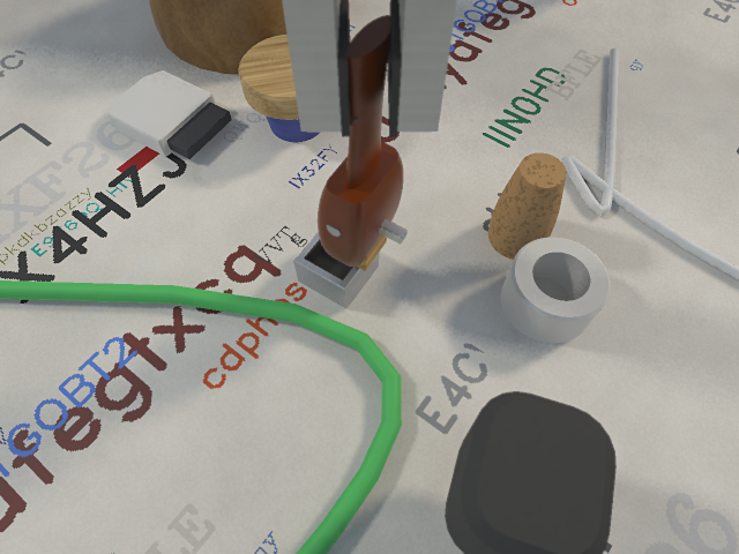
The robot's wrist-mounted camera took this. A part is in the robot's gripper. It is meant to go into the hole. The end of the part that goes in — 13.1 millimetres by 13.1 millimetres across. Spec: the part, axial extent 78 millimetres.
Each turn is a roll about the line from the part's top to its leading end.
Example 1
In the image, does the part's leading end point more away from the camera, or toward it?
away

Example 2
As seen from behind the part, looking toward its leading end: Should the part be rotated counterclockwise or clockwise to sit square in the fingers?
counterclockwise
